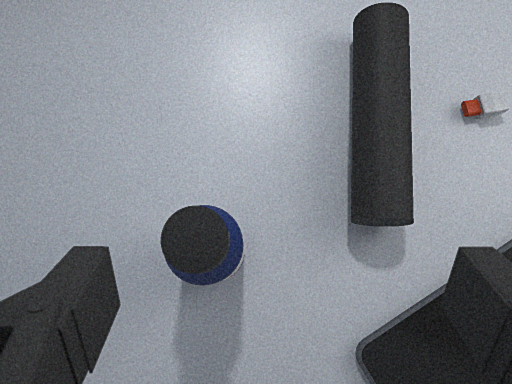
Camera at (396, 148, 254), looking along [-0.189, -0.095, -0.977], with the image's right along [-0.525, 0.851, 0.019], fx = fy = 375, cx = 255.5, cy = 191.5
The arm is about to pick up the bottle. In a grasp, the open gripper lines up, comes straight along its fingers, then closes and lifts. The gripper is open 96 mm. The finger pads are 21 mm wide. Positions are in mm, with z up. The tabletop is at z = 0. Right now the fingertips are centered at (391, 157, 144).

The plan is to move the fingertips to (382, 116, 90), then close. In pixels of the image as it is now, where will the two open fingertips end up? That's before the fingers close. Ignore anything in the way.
(92, 206) and (311, 207)

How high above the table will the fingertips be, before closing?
90 mm

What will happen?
It's held firmly, and lifts cleanly.

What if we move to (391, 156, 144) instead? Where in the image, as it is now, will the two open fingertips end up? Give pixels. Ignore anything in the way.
(110, 273) and (443, 273)

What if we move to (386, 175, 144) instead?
(176, 295) and (511, 295)

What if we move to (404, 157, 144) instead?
(88, 315) and (430, 314)

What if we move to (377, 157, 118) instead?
(162, 242) and (428, 242)
